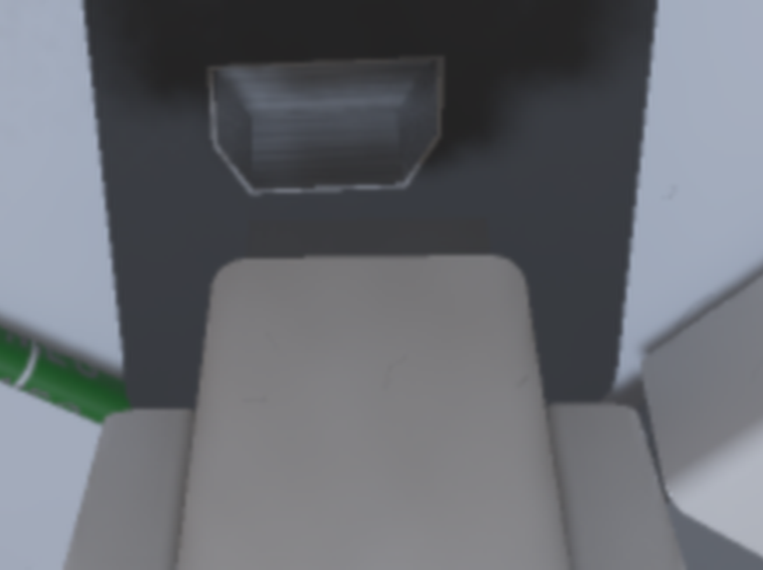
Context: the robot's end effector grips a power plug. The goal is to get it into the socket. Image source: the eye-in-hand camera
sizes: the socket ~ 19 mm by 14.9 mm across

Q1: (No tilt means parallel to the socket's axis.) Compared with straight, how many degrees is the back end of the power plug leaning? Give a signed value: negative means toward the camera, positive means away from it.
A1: -19°

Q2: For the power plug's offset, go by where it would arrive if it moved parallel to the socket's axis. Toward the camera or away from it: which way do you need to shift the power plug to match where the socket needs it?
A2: Toward

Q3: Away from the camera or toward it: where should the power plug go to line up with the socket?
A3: Toward it

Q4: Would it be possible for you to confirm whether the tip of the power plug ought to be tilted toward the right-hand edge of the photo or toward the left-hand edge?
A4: It ought to be tilted toward the left-hand edge.

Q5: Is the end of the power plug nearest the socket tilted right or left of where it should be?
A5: right

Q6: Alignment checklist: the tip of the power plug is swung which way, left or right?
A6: right

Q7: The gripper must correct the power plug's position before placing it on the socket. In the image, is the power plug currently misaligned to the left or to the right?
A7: To the right
